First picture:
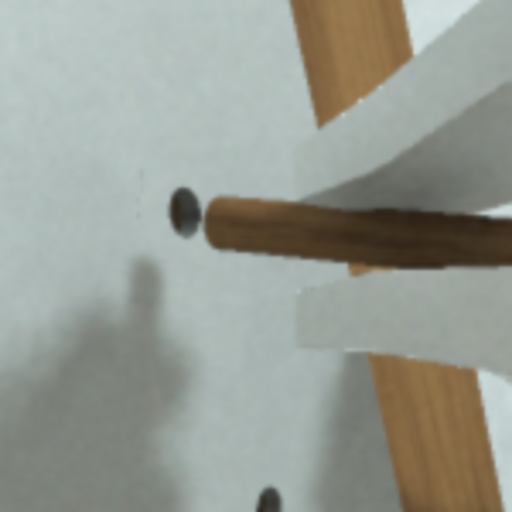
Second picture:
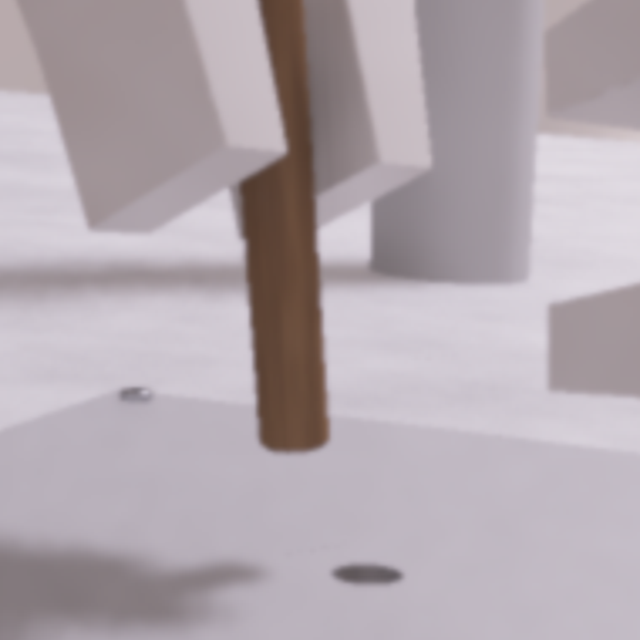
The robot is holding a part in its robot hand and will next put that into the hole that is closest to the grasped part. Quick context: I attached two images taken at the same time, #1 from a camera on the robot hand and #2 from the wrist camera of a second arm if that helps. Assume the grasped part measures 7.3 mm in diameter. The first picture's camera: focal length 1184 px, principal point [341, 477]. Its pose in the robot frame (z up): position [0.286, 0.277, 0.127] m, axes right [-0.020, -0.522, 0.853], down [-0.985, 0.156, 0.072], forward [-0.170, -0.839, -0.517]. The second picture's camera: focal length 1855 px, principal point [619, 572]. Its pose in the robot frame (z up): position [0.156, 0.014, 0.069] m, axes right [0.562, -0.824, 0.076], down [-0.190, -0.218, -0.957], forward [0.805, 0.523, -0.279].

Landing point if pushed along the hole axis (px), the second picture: [291, 560]

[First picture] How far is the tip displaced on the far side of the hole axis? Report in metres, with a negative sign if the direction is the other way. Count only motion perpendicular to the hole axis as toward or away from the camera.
-0.0087
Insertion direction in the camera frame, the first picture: [-0.85, -0.07, 0.52]
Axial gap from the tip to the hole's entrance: 0.0123 m
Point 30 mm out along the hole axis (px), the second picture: [379, 283]
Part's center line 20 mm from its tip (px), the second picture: [281, 251]
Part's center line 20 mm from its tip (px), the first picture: [339, 233]

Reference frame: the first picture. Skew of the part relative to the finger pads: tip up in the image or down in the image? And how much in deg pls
11 degrees up

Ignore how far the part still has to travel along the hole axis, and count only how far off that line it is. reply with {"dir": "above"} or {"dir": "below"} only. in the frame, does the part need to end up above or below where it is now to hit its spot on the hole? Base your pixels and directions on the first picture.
{"dir": "above"}

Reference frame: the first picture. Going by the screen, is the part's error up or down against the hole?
The error is down on the screen.
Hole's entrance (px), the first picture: [185, 212]

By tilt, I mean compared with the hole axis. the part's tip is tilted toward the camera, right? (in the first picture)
no

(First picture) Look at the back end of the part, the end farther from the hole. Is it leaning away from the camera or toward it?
Toward it
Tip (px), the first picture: [216, 222]
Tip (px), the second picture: [295, 445]
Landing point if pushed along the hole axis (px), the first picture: [147, 226]
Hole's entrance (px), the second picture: [367, 574]
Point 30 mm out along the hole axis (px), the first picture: [359, 202]

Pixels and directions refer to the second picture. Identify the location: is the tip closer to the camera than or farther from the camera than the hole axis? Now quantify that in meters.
0.0042 m farther

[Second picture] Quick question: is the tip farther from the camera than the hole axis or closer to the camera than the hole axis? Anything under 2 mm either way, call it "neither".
Farther

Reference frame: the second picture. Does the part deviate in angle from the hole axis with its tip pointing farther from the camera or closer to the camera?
Farther

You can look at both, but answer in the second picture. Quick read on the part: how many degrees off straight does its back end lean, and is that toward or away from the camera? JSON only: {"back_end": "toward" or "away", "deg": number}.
{"back_end": "toward", "deg": 4}
